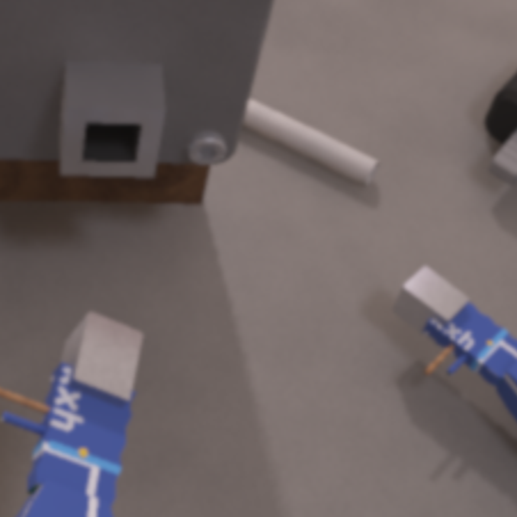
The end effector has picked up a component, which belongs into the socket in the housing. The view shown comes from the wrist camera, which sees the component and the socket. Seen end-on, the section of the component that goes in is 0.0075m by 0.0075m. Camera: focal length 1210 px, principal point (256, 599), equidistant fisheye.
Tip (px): (104, 335)
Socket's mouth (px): (111, 143)
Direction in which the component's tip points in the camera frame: [0.11, -0.90, 0.41]
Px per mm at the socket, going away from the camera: 4.6
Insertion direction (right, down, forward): [-0.10, -0.91, 0.39]
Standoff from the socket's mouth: 43.4 mm
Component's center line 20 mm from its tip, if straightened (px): (111, 472)
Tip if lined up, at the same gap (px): (123, 373)
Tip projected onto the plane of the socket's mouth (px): (95, 102)
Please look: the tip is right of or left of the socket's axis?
Left
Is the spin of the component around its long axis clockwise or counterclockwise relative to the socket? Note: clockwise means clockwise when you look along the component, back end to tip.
Clockwise
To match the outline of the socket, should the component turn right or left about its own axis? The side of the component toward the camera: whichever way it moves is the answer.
Left
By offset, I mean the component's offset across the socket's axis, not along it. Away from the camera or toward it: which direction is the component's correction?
Away from the camera.
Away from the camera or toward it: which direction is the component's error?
Toward the camera.
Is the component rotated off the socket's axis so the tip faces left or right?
Right
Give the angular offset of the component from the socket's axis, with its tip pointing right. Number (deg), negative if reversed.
12.4
